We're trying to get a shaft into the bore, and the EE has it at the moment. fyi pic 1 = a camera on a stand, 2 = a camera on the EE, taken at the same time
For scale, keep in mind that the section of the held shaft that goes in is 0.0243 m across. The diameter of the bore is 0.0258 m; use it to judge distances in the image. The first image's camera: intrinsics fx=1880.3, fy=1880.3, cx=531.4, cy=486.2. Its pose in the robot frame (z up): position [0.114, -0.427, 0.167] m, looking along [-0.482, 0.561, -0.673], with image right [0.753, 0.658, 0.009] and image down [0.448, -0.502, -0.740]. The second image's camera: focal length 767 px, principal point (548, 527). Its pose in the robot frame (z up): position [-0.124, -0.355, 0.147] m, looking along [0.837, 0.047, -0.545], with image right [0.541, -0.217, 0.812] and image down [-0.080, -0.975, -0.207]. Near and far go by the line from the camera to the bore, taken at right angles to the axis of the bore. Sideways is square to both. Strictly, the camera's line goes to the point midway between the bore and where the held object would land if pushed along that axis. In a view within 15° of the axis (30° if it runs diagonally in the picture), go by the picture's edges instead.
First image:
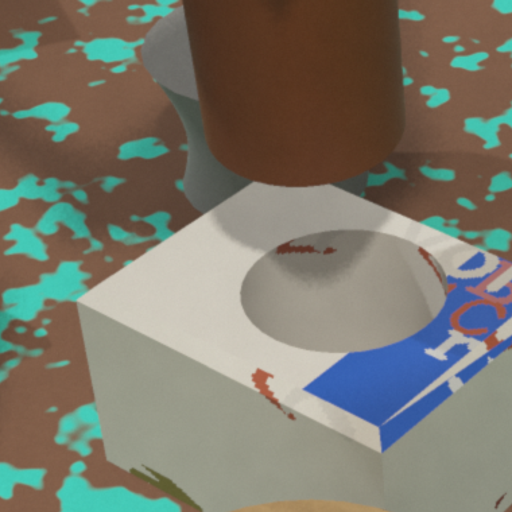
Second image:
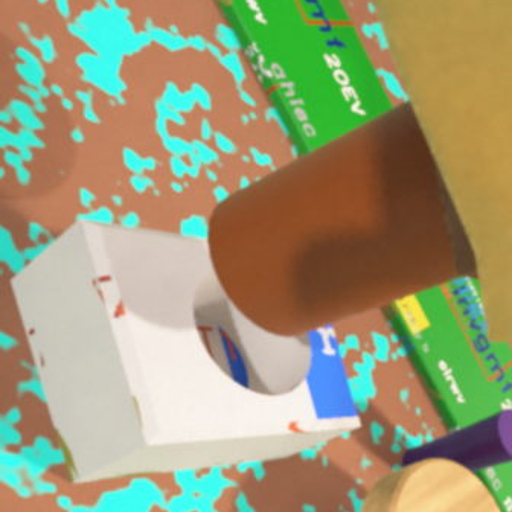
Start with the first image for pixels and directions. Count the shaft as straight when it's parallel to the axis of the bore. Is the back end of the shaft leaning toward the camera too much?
Yes
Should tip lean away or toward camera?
toward
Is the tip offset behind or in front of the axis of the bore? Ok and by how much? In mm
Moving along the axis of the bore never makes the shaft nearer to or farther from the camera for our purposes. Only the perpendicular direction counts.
behind, 9 mm
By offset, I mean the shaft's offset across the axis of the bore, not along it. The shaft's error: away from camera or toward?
Away from the camera.
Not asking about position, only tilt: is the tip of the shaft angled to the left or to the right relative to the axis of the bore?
right
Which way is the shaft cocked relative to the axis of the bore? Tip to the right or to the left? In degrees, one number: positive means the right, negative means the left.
2
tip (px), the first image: (305, 123)
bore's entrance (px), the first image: (344, 288)
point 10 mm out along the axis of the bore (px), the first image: (339, 221)
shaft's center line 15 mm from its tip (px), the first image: (293, 17)
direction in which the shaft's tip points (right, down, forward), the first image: [0.00, 0.67, 0.74]
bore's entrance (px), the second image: (256, 331)
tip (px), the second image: (270, 266)
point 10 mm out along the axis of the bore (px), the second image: (288, 312)
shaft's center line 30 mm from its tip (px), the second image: (405, 206)
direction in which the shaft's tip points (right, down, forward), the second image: [-0.86, 0.13, 0.50]
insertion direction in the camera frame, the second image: [-0.81, 0.21, 0.55]
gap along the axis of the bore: 18 mm
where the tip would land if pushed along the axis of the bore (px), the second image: (209, 305)
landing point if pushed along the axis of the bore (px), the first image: (315, 247)
